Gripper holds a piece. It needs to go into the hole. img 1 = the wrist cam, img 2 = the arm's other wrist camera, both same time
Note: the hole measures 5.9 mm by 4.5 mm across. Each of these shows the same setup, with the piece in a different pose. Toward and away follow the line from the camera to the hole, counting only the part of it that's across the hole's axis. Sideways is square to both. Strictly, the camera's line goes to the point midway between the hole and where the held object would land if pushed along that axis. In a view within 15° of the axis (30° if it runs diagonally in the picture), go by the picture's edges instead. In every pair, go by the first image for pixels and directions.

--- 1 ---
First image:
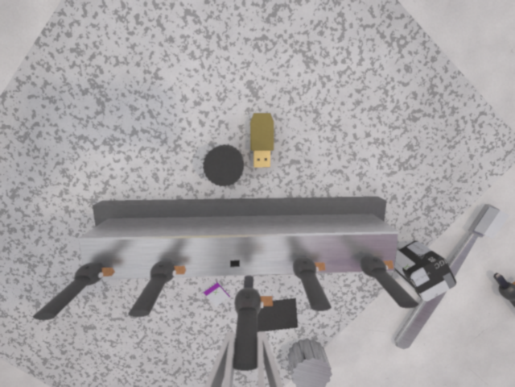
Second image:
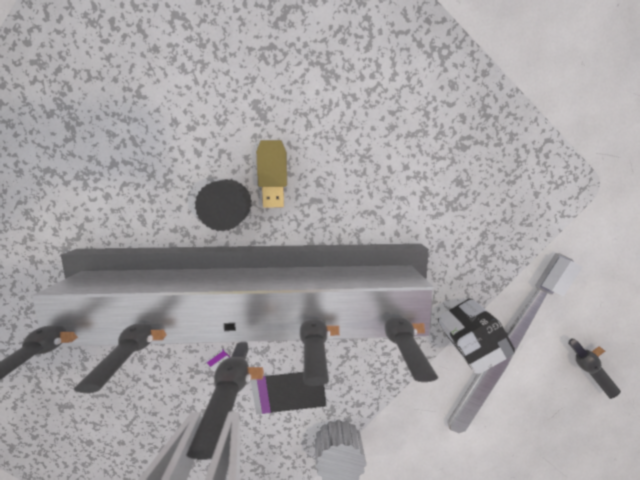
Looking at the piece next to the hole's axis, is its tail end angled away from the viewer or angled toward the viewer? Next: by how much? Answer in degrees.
2.5° away
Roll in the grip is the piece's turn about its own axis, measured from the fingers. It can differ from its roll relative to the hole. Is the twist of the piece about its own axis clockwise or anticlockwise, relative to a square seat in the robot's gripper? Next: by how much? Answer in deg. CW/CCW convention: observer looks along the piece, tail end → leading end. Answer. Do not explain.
0.0°
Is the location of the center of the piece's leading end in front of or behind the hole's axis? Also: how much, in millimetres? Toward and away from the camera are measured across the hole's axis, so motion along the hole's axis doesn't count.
3 mm behind
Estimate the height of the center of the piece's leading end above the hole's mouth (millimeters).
9

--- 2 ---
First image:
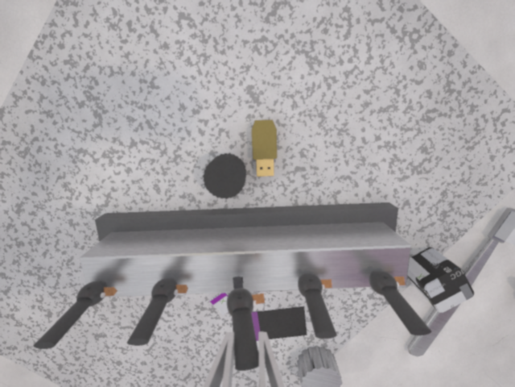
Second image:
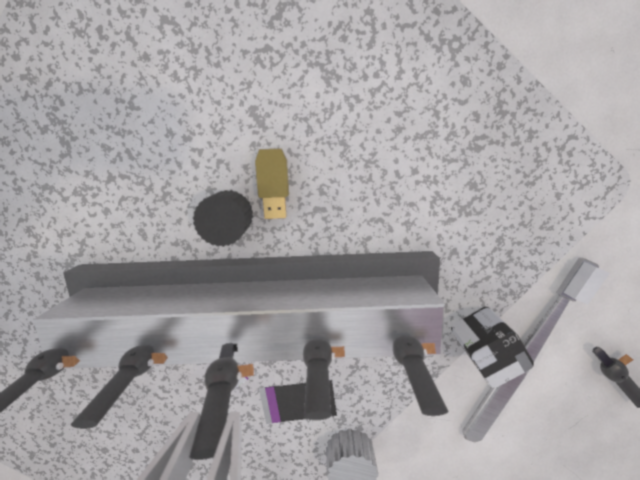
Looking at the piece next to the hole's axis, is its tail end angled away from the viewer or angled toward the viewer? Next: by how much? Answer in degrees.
1.3° toward
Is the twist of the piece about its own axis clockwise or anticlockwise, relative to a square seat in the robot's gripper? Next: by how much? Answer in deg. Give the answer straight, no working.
3.7° anticlockwise
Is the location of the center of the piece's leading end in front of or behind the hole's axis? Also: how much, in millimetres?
3 mm in front
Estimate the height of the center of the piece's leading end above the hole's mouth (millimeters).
2

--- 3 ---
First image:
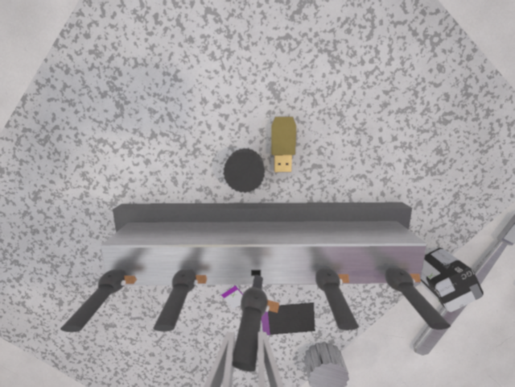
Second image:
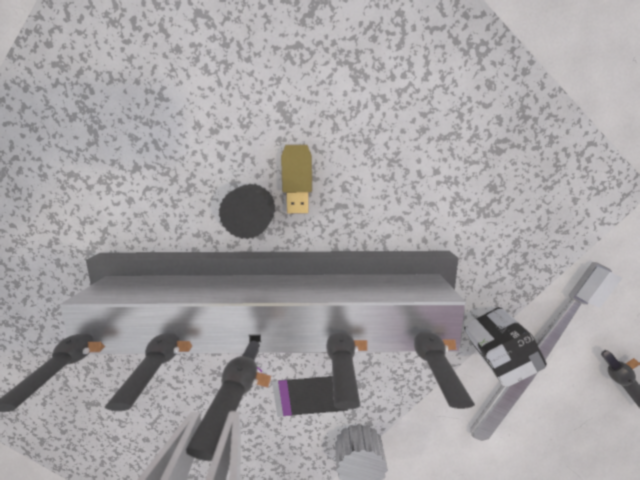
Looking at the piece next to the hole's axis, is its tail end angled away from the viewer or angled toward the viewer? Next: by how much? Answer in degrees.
0.1° away
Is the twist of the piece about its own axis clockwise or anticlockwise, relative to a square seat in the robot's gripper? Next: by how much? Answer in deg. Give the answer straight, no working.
13.8° clockwise
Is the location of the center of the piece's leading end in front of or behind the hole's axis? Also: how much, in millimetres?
1 mm in front
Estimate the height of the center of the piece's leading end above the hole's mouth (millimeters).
6

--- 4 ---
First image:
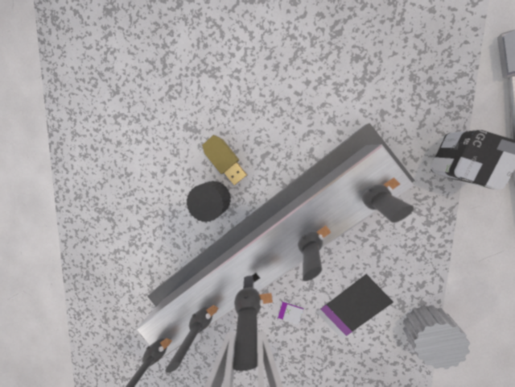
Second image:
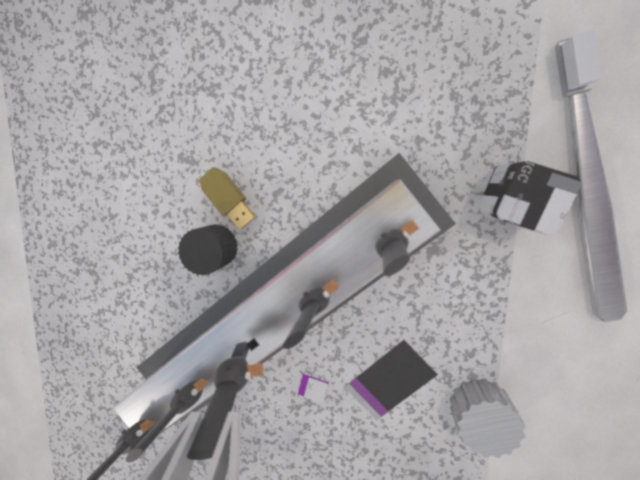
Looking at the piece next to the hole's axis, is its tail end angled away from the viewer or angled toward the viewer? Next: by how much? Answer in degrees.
2.3° away
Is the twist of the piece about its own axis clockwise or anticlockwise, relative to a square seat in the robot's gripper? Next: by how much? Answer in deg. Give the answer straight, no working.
8.8° anticlockwise
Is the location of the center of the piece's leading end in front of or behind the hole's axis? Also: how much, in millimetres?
2 mm in front
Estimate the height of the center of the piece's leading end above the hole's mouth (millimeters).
4

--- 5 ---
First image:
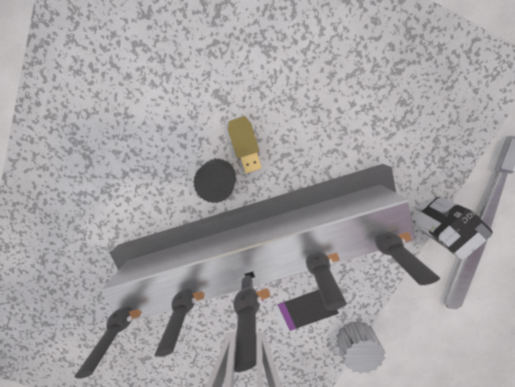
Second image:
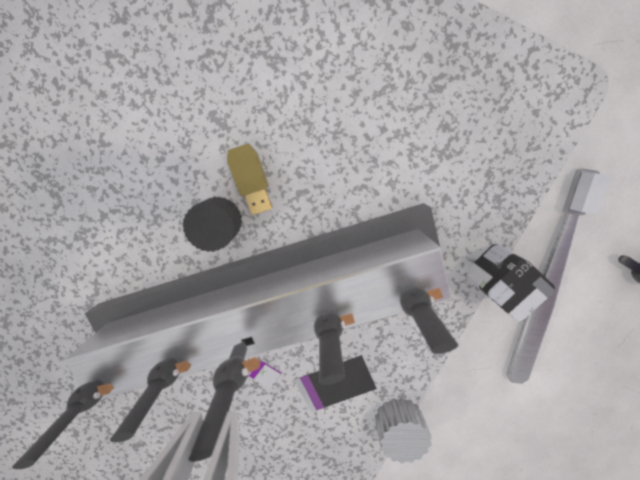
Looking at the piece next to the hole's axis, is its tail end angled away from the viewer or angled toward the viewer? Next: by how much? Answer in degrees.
0.3° toward
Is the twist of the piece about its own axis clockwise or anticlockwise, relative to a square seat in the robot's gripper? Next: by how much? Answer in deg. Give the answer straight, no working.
24.3° anticlockwise
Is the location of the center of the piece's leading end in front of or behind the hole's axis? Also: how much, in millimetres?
3 mm in front
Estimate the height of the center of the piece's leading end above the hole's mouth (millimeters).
7

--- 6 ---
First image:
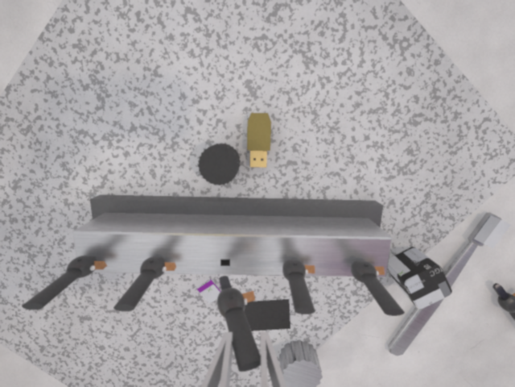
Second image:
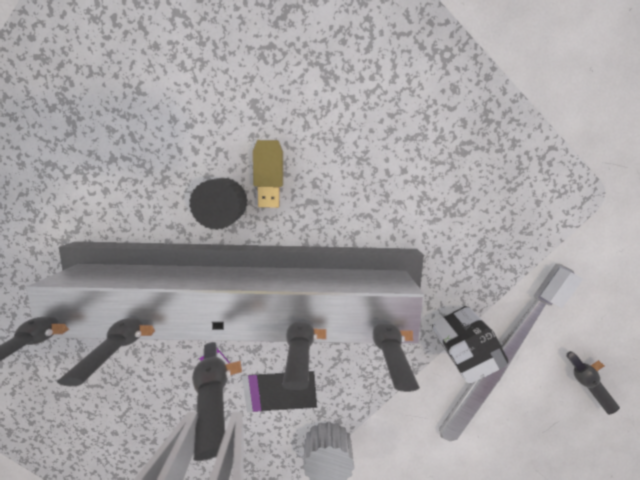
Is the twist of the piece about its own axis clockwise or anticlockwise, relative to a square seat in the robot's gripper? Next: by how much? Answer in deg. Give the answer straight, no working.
4.0° anticlockwise
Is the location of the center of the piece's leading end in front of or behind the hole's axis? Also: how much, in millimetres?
3 mm behind
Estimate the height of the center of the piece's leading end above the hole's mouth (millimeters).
12
